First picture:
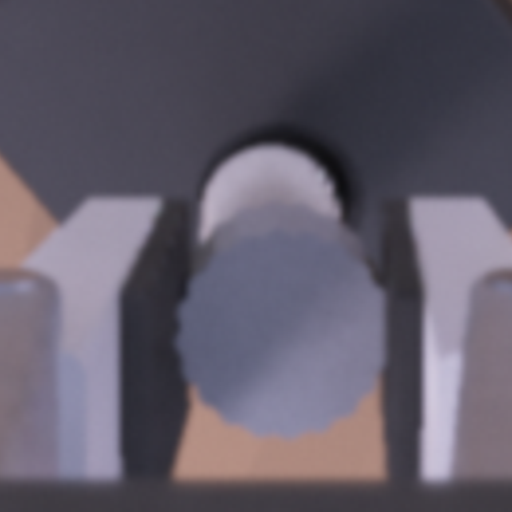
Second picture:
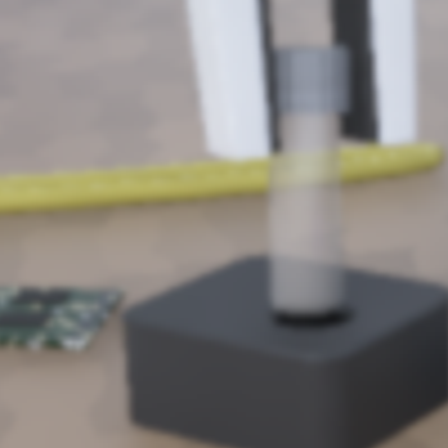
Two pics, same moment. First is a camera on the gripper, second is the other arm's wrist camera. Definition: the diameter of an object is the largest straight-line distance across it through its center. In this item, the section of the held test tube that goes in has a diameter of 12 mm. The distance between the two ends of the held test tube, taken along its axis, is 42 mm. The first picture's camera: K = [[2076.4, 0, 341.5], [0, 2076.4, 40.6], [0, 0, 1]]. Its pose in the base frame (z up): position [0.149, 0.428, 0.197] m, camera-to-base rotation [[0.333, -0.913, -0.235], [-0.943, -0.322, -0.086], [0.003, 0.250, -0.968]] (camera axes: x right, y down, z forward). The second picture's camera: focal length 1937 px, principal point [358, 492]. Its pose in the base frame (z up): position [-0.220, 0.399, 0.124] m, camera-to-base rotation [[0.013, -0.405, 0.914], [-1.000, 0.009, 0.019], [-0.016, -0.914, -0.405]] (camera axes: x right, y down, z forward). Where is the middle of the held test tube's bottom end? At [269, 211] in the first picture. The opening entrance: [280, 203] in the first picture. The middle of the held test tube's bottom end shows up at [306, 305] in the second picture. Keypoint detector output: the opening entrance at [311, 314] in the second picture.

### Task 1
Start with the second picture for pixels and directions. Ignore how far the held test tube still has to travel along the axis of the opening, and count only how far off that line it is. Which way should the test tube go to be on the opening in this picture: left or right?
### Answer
right
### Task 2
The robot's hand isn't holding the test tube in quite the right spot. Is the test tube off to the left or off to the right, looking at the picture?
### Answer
It's off to the left.
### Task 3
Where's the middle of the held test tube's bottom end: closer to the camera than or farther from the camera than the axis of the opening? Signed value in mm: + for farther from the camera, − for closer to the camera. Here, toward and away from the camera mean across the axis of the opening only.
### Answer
-0.4
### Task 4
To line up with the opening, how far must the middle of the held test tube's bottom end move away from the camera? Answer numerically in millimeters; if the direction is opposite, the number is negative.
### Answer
0.4
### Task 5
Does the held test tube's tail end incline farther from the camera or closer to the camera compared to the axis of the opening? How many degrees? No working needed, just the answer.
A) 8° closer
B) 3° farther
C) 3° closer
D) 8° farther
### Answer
D
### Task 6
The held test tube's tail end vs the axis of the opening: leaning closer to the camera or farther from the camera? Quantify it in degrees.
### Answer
8° farther
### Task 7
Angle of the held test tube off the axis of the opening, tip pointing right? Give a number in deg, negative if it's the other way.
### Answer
-1
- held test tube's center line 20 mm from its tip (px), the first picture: [275, 262]
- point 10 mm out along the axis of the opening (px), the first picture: [277, 241]
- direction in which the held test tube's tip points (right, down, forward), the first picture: [-0.06, -0.12, 0.99]
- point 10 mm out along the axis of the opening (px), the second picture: [310, 257]
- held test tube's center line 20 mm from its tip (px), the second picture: [305, 185]
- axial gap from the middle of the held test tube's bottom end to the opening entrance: 1.8 mm
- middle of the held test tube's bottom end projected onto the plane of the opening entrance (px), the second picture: [306, 315]
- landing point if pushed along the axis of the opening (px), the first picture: [270, 204]
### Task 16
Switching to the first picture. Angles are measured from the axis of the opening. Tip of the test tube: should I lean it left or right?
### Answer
Right.
